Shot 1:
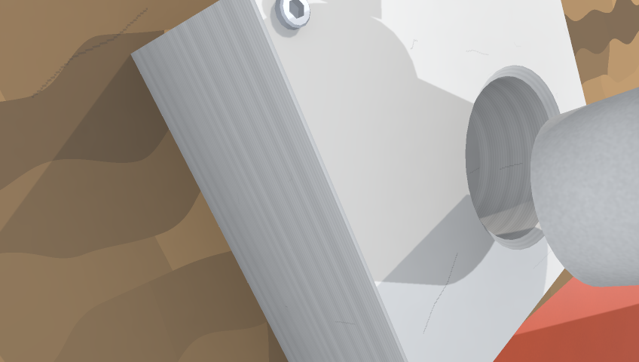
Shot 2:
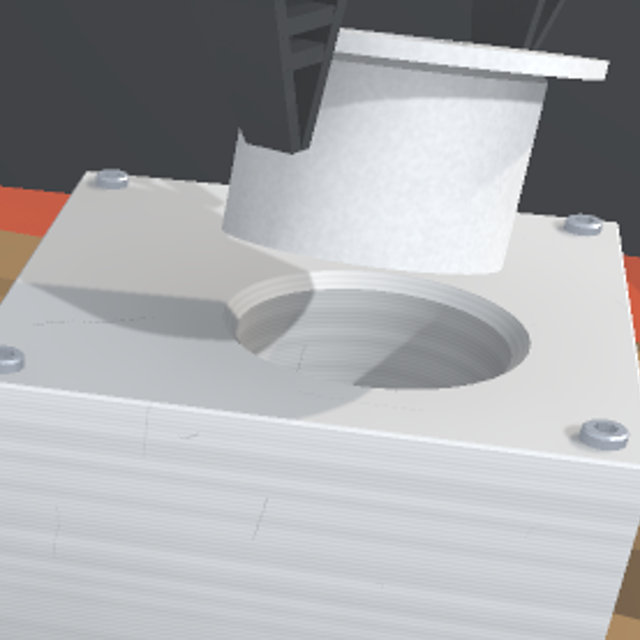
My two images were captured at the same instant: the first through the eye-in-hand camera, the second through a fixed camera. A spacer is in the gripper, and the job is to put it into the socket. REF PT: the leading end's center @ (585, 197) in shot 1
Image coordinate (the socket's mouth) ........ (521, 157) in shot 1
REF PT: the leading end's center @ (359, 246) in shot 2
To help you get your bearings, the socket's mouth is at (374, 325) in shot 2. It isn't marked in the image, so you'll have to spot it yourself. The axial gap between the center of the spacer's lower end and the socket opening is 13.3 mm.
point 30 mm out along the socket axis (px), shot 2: (414, 96)

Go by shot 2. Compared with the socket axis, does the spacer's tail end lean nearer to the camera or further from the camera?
further

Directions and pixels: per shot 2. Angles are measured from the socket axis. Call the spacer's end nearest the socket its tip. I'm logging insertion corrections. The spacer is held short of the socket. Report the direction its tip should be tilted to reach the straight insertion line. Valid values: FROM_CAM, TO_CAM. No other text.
FROM_CAM

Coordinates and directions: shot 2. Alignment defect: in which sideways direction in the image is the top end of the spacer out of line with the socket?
Right
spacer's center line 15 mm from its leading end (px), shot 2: (386, 121)
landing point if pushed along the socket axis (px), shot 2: (343, 345)

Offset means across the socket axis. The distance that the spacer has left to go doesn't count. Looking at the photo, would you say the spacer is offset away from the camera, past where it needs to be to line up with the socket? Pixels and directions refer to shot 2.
No

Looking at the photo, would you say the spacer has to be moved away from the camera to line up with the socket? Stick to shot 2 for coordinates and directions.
Yes
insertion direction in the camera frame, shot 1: [-0.61, 0.00, 0.79]
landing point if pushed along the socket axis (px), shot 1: (523, 196)
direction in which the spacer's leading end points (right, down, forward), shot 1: [-0.54, 0.21, 0.82]

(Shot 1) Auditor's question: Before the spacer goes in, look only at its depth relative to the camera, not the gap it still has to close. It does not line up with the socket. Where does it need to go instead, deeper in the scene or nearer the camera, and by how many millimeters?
Nearer the camera, 1 mm

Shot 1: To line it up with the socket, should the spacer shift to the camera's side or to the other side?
the camera's side

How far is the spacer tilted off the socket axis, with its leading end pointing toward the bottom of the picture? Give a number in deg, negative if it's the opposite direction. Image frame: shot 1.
12.3

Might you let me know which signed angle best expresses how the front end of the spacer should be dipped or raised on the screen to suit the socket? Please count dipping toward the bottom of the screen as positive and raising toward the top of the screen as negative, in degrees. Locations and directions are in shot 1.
-12.3°
